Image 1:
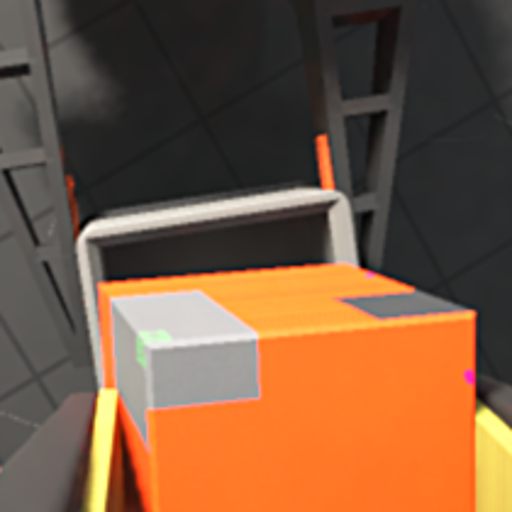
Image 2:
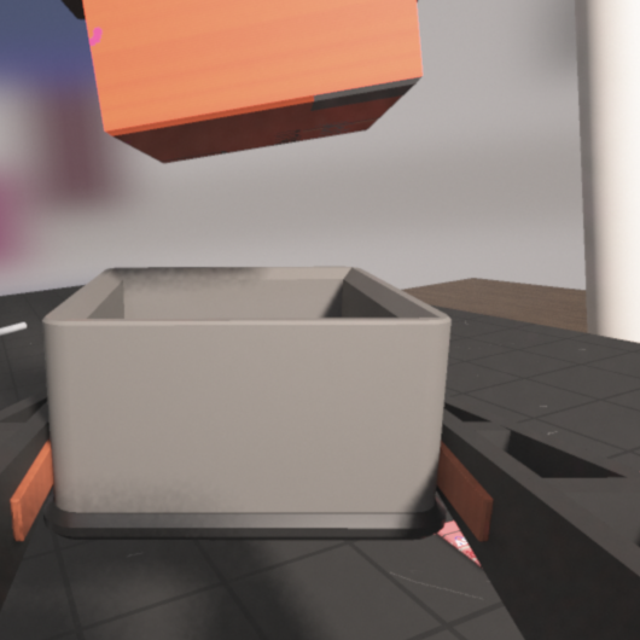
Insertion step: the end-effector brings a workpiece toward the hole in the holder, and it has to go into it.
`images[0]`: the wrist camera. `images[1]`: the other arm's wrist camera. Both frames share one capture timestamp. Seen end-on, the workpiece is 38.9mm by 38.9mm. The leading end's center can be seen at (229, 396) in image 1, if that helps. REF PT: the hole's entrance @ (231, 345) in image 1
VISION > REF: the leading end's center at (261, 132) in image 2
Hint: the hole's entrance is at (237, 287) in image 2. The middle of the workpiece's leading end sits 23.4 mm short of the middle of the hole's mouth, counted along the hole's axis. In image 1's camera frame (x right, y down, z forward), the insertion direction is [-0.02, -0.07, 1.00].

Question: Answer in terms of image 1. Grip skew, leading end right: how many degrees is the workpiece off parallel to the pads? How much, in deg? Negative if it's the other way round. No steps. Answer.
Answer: -10

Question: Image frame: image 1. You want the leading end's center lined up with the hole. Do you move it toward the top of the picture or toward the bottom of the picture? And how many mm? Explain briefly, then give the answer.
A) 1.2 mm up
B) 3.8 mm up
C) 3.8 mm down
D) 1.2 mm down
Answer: Leading end at (229, 396), hole at (231, 345)
Gap along the axis ≈ 23.4 mm
Pushed straight in, it lands at (214, 365)
Its miss has a component of 20.5 px toward the bottom of the picture
Scale that way ≈ 5.46 px/mm
Offset = 20.5 / 5.46 = 3.8 mm
Answer: B

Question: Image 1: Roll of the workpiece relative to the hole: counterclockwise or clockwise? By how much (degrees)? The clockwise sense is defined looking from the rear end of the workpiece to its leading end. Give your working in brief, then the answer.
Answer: Across its leading end, its midline runs from (110, 408) to (343, 384)
Matched to the hole, that would run from (111, 419) to (342, 373)
So it's rolled about 5° clockwise
Answer: Clockwise, 5°

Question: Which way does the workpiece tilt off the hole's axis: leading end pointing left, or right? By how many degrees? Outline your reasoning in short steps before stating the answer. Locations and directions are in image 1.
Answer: Leading end at (229, 396)
30 mm back along its center line: (291, 462)
If it were straight, that would be at (256, 453)
The difference has a component of 35.8 px right
At about 7.98 px/mm, that's 35.8 / 7.98 = 4.5 mm
Its rear end leans asin(4.5 / 30) = 9° that way, so its leading end points left
Answer: Left, 9°

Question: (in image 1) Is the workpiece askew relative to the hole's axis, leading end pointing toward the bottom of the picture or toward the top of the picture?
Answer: Up

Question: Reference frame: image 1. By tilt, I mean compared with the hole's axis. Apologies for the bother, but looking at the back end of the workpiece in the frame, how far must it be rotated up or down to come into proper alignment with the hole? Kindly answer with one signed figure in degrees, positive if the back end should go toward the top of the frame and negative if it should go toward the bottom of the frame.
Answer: +3°
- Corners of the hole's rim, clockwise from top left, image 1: (97, 247), (330, 211), (362, 440), (134, 476)
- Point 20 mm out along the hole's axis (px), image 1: (246, 367)
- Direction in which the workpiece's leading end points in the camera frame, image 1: [-0.17, -0.12, 0.98]
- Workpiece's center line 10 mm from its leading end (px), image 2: (252, 64)
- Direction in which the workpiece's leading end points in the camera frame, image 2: [0.14, 0.98, 0.15]
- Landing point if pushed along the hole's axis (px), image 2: (259, 283)

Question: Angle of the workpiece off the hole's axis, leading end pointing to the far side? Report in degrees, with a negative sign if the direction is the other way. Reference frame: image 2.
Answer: -3
